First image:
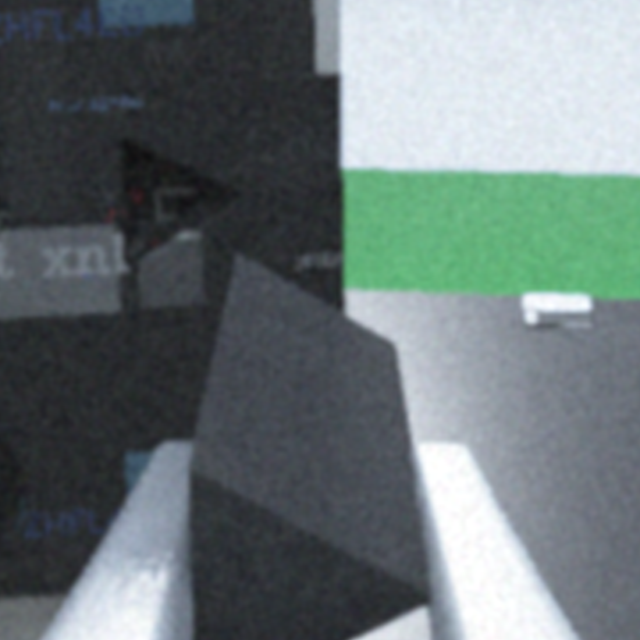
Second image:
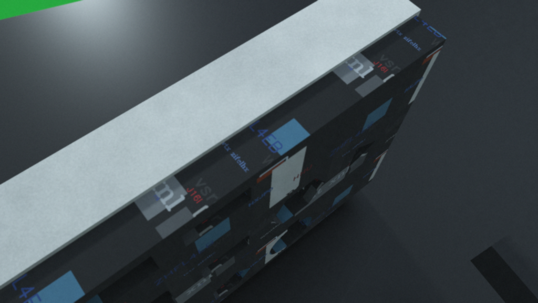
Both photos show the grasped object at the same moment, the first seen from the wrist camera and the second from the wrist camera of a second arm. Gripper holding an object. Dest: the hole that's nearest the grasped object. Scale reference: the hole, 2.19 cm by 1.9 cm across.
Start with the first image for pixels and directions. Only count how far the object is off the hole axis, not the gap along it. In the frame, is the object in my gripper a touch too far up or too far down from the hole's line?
down

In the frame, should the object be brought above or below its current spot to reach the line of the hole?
Above

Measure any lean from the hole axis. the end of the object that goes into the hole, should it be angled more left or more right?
left

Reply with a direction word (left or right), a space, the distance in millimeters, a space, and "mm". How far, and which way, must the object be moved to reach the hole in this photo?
left 13 mm

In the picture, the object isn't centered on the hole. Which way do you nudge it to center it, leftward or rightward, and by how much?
Leftward, 13 mm
